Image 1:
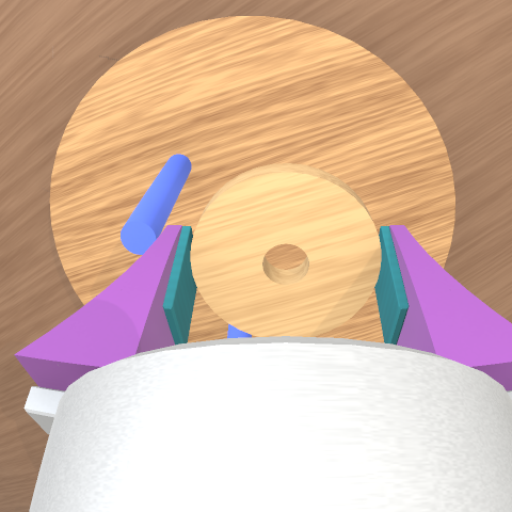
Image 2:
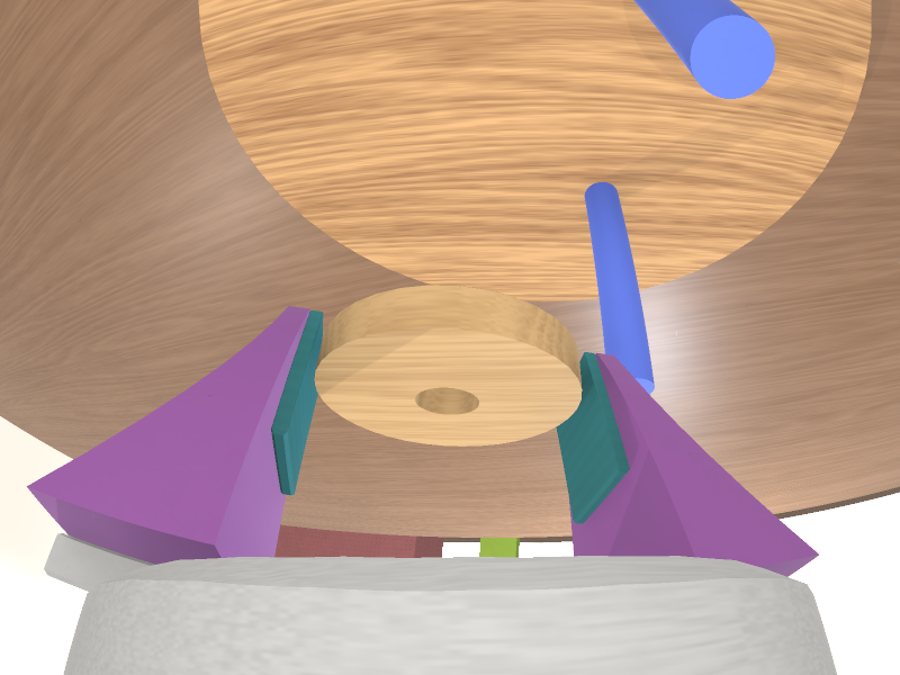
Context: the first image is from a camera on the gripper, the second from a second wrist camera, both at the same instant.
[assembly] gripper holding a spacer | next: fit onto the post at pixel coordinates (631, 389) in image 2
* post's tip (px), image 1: (138, 238)
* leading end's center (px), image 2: (449, 364)
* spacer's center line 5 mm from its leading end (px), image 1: (285, 259)
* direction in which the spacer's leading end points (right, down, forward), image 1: [0.00, -0.34, 0.94]
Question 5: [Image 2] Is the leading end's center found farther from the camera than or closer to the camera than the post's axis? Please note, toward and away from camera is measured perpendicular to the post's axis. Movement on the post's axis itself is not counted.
closer
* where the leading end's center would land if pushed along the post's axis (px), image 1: (285, 245)
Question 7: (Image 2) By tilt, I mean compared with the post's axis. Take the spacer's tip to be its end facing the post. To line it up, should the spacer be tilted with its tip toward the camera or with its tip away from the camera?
Tilt it 2° with its tip away from the camera.
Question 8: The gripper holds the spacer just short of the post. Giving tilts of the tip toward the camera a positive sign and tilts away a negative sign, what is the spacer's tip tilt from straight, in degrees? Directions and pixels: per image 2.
+2°
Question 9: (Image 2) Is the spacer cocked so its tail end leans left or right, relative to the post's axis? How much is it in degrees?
right, 2 degrees
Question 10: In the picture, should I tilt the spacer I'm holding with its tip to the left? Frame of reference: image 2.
No
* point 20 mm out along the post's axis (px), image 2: (639, 482)
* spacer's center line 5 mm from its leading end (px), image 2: (448, 389)
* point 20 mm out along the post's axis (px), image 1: (116, 277)
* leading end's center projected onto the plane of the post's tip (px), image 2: (451, 350)
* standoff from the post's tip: 3 mm
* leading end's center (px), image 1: (285, 250)
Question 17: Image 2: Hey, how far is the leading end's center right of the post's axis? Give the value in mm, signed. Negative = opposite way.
-35
